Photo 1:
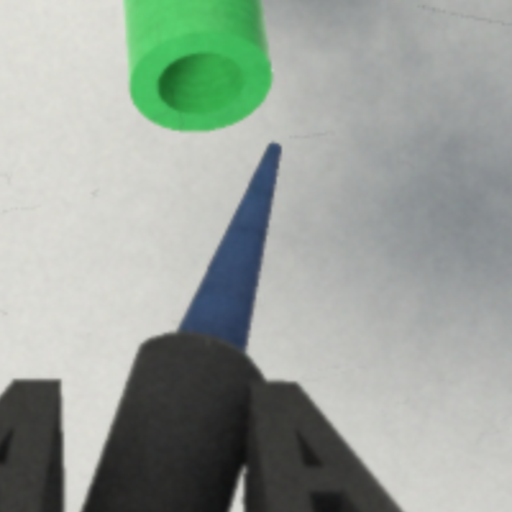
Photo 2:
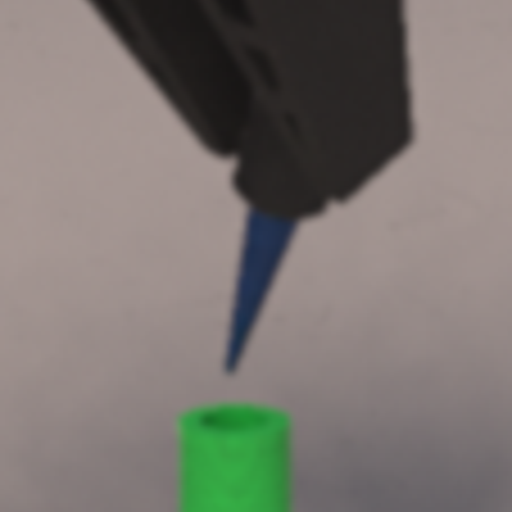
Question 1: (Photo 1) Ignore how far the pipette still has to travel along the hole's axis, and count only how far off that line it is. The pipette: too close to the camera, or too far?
Too far
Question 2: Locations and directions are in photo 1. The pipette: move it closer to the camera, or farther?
Closer
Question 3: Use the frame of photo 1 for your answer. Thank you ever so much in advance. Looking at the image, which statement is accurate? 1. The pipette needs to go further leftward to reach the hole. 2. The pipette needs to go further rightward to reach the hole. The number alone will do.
1
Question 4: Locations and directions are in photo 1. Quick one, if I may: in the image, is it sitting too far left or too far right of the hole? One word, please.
right
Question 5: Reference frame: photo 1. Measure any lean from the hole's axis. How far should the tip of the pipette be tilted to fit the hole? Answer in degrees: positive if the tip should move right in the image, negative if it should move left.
-20°
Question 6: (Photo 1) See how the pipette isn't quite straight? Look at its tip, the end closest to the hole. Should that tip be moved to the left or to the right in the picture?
Left
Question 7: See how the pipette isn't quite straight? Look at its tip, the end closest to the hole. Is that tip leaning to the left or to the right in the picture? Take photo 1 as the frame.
Right
